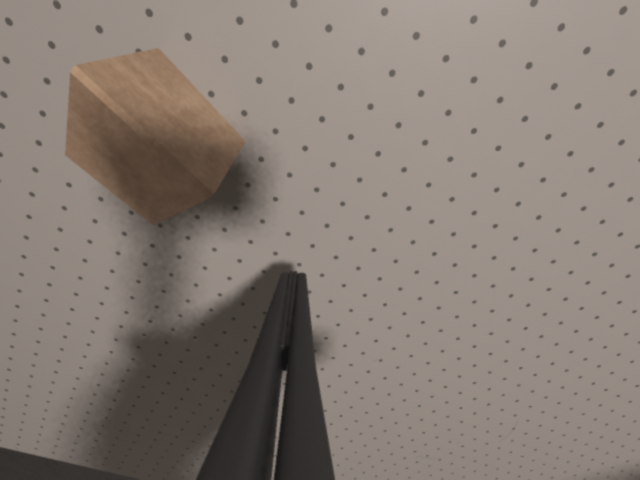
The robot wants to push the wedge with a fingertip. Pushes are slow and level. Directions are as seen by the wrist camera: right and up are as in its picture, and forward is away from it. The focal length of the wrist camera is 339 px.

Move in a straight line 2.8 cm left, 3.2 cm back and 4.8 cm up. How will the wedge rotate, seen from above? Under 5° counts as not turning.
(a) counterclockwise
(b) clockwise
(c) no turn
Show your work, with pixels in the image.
The push goes from [294, 282] to [187, 125].
In the image, it goes mostly up.
The center of mass is at [152, 147]. Projected to the push's height, it's at [148, 150].
The push's line passes right of the center of mass.
Pushing up, right of the center of mass, turns it counterclockwise.
Answer: a
